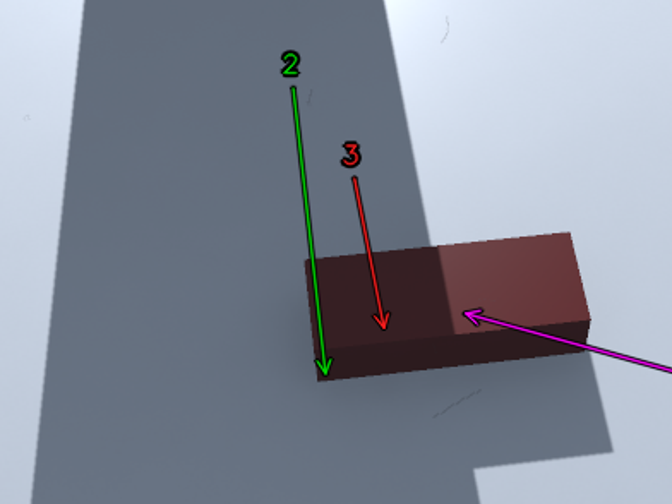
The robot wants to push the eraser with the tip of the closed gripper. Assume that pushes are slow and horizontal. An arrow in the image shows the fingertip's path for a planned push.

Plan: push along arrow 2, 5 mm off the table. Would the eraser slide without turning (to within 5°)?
No.
